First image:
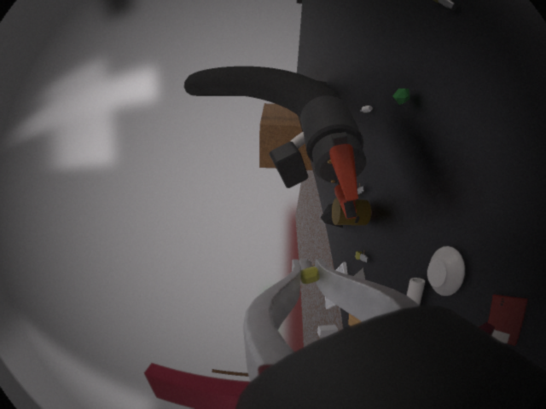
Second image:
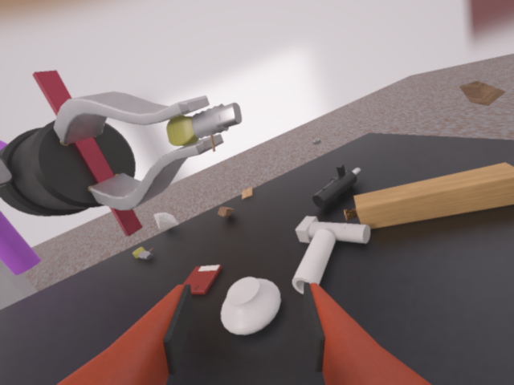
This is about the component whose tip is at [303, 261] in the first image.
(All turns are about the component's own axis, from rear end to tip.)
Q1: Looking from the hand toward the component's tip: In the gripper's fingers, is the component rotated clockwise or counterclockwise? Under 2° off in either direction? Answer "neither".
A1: counterclockwise
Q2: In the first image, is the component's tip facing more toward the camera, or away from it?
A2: away
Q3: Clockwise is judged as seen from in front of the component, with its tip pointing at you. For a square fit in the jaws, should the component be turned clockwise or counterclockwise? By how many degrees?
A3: 15.5° counterclockwise
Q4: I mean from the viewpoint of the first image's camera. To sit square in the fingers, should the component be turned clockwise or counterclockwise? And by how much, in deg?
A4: 15.5° clockwise
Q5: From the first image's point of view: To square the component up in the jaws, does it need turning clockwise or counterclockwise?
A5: clockwise
